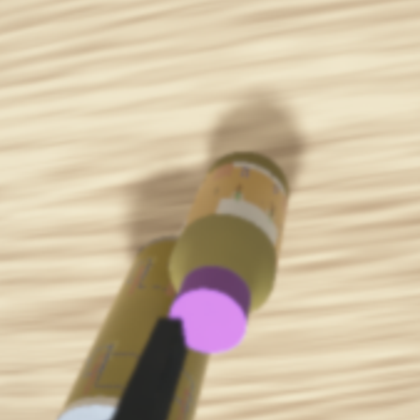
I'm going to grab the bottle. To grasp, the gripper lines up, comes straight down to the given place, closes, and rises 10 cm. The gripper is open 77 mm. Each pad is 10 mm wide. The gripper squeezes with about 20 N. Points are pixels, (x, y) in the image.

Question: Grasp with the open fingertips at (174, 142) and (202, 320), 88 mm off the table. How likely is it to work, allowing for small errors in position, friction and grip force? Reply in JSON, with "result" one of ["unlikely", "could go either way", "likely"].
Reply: {"result": "could go either way"}
